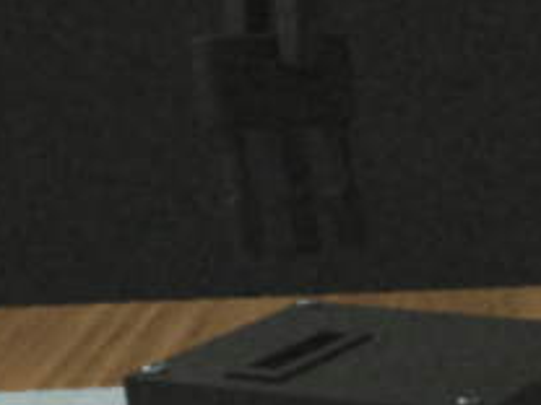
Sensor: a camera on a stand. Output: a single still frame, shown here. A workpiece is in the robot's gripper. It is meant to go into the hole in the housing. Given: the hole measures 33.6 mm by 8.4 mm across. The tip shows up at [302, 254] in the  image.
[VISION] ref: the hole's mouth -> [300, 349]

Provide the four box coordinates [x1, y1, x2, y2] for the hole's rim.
[243, 330, 353, 370]
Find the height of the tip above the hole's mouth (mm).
21.8 mm
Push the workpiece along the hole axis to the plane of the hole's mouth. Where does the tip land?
[312, 344]
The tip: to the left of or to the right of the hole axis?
Right
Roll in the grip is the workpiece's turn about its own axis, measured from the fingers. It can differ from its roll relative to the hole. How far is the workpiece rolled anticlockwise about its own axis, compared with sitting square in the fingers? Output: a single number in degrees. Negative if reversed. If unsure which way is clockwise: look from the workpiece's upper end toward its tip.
-9.6
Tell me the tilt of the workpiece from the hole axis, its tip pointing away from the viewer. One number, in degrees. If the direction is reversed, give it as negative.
-11.4
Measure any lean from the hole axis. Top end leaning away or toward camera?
away
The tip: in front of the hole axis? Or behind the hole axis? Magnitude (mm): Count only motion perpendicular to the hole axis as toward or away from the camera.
Unclear from this view: probably between 1.0 mm behind and 12.0 mm behind. A closer look or another angle would help.
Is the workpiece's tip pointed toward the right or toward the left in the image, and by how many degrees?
Toward the right, 2.3°
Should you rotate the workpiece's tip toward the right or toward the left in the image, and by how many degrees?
Toward the left, 2.3°
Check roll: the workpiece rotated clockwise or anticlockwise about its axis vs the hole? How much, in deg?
Clockwise, 29.7 deg
